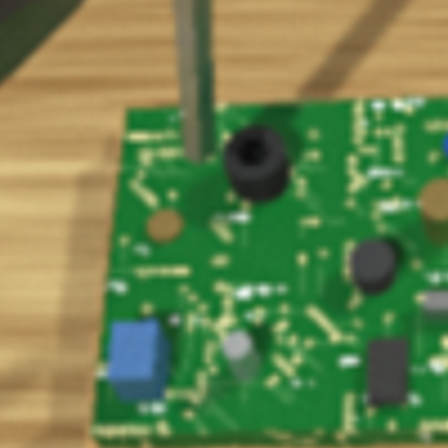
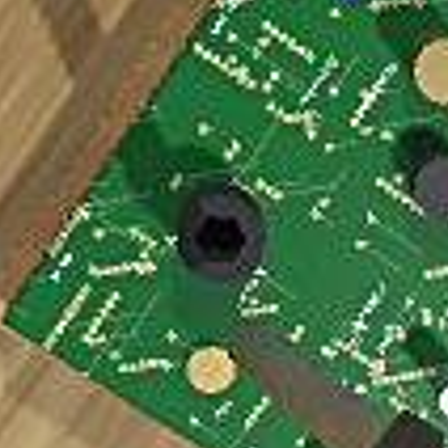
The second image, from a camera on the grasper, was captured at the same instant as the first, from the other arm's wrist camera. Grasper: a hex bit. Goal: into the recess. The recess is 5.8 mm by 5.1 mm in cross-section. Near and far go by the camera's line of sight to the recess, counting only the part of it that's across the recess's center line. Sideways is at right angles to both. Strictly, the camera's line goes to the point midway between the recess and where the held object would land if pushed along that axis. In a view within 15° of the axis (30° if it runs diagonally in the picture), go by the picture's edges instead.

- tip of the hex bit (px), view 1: (199,148)
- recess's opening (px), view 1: (252,152)
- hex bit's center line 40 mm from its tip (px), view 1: (193,12)
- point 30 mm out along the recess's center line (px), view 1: (216,40)
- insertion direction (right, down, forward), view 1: [0.03, 0.48, 0.88]
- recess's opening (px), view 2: (220,239)
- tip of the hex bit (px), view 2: (250,343)
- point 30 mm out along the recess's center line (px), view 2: (223,308)
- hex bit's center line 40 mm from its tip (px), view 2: (349,426)
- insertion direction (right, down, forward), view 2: [-0.10, -0.31, 0.95]
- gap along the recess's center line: 13.0 mm
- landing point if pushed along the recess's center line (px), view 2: (247,311)
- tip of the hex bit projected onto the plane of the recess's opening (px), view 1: (216,193)
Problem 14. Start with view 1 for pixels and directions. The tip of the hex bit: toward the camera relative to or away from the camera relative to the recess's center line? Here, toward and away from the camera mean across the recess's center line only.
toward
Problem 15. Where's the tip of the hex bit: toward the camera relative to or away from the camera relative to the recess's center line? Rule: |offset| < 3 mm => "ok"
toward
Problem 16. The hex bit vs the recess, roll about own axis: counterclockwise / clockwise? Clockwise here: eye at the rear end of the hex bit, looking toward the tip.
clockwise
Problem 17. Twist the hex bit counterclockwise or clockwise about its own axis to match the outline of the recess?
counterclockwise
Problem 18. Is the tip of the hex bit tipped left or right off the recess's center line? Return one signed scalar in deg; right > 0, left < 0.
-8
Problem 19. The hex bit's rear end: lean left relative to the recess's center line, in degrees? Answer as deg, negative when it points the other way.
-8
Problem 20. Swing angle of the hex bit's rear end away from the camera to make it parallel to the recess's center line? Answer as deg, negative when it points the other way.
9
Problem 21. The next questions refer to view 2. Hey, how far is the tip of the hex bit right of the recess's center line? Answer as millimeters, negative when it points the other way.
2.8
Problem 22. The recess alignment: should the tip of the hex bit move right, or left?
left
